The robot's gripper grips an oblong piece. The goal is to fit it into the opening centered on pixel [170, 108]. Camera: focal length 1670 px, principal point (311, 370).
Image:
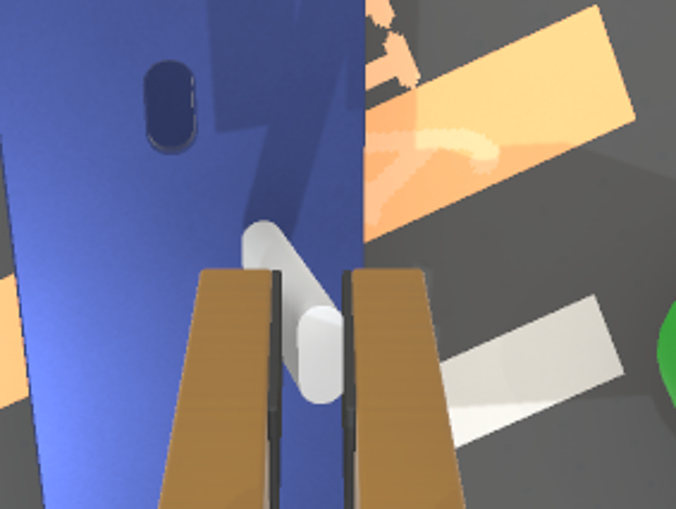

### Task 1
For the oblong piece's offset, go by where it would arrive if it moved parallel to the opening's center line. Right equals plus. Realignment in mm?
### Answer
-7 mm
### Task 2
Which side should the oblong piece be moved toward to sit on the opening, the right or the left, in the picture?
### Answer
left
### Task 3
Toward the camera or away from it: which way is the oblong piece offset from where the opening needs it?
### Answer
Away
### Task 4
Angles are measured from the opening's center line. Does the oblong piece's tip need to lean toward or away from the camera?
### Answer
It needs to lean toward the camera.
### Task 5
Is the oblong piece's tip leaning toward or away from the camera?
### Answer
It's leaning away from the camera.
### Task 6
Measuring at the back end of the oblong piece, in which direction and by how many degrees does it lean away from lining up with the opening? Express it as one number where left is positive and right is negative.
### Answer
-6°
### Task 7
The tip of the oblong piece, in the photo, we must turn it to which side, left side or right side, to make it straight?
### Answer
right
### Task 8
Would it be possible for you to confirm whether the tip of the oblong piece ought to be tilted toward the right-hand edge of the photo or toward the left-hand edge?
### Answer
It ought to be tilted toward the right-hand edge.
